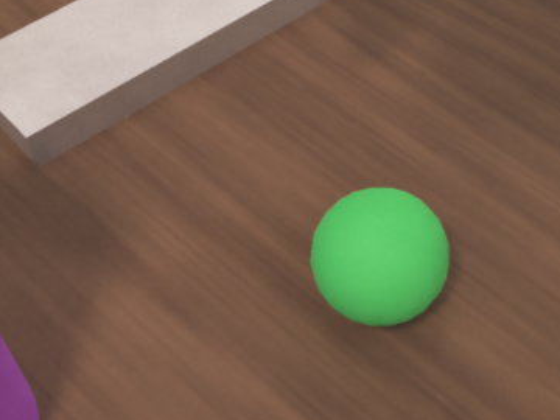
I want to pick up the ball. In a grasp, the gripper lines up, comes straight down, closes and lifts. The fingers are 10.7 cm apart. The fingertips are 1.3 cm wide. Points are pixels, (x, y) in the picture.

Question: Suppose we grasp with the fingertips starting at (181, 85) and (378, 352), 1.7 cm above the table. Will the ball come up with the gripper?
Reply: No.
